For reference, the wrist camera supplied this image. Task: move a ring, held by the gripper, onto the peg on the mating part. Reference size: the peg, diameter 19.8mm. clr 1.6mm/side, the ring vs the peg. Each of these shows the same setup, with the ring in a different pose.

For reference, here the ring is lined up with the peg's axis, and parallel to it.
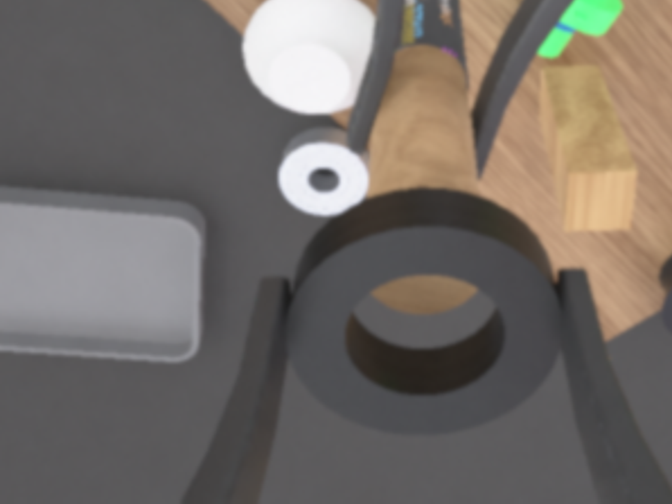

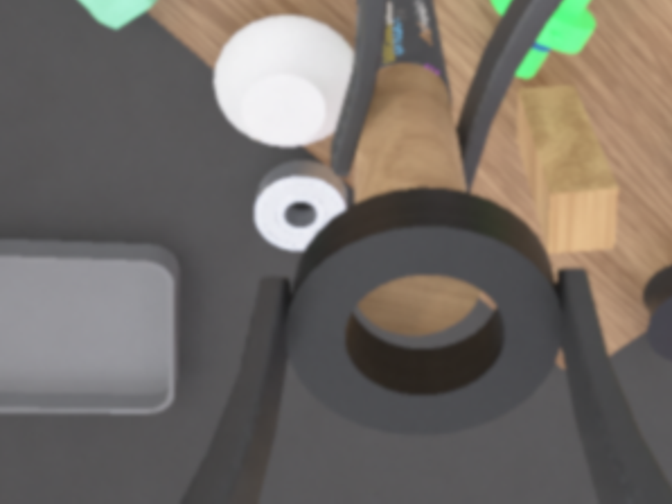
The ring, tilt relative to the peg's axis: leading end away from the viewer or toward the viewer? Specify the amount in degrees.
2° toward

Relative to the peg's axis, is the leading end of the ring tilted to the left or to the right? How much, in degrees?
3° right

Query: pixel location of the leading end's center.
[424, 292]

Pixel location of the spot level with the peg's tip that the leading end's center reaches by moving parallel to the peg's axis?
[423, 284]

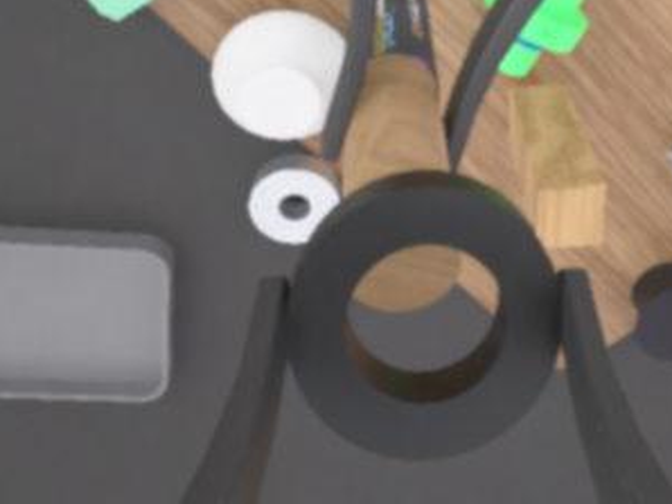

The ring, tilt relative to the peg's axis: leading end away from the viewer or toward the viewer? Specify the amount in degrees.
17° away

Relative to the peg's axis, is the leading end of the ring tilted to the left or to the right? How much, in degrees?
1° left

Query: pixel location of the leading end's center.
[422, 297]

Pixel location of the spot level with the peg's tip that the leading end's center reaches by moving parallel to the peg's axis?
[419, 258]

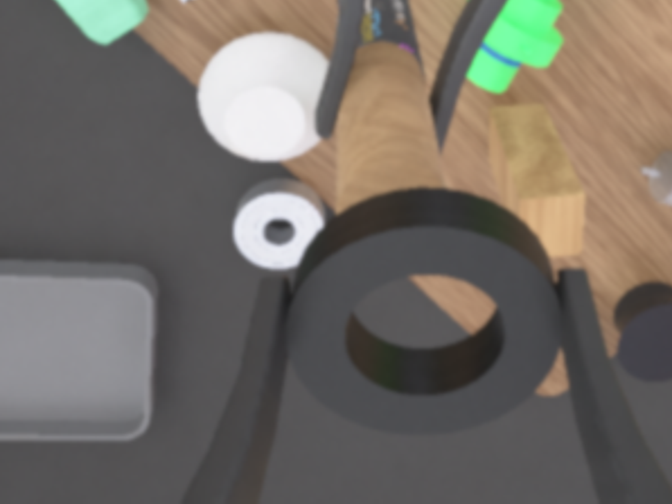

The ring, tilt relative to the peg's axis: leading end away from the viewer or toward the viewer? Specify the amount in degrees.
6° toward

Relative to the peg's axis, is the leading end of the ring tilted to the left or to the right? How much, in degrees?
5° right

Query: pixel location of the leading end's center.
[424, 292]

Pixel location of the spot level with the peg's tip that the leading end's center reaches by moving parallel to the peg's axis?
[414, 217]

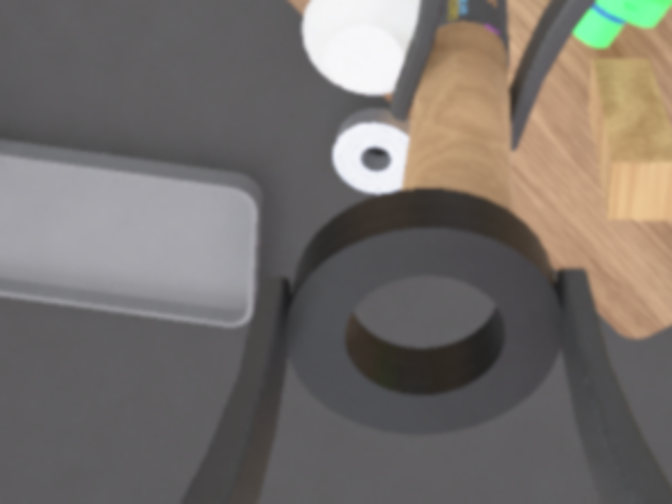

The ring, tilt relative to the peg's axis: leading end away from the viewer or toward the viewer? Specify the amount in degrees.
0°

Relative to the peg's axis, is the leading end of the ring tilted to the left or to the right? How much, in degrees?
5° left

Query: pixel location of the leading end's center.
[424, 291]

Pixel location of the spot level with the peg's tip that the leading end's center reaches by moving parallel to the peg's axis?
[430, 222]

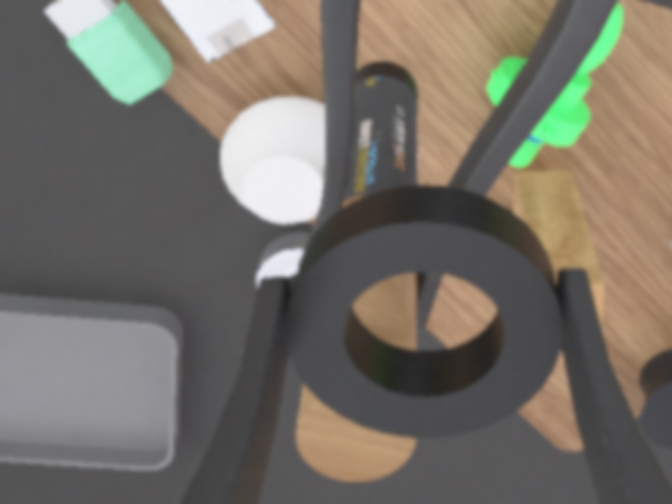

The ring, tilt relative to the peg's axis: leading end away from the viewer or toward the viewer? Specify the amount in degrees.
2° toward

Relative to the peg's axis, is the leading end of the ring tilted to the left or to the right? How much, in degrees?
2° right

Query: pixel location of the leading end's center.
[425, 292]

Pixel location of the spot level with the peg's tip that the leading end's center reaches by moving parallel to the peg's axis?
[425, 283]

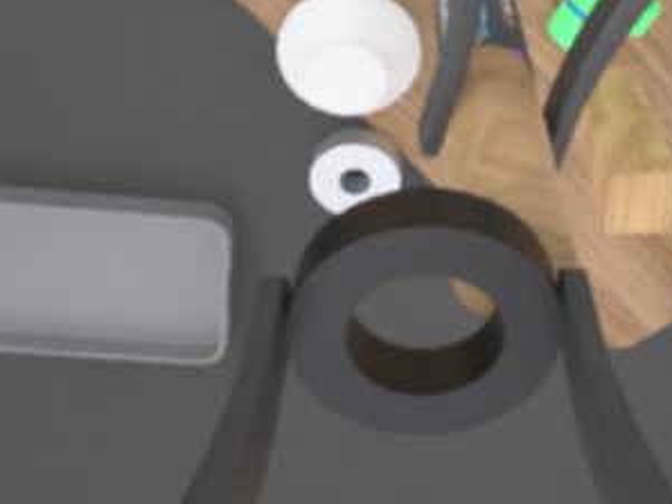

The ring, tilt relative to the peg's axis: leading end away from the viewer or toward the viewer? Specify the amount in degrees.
0°

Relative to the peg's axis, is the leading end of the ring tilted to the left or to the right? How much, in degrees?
0°

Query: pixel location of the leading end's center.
[424, 292]

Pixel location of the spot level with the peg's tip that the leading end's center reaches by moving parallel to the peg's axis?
[424, 281]
